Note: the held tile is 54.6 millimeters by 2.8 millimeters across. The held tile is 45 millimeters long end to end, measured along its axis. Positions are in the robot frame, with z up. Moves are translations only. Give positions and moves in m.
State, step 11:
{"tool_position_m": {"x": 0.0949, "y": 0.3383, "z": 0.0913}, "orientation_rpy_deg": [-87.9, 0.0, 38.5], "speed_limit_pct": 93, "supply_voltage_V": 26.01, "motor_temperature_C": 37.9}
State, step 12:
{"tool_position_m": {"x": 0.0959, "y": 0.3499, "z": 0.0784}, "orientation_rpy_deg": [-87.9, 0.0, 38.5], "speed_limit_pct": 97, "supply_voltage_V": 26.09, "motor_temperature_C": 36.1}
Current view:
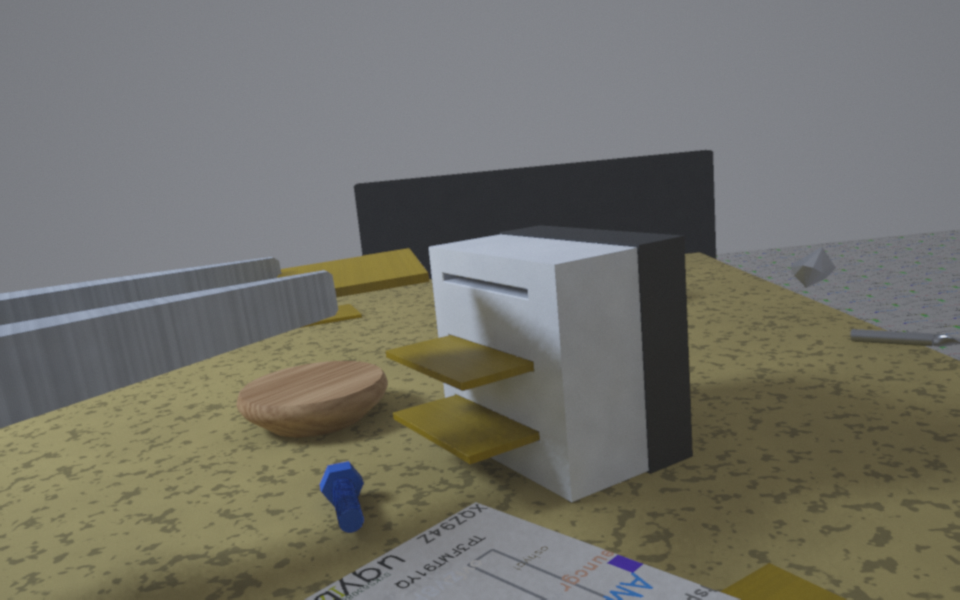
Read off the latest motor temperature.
36.1 C

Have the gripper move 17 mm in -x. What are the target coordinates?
{"x": 0.0789, "y": 0.3499, "z": 0.0784}

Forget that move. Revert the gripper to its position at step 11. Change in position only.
{"x": -0.0010, "y": -0.0116, "z": 0.0129}
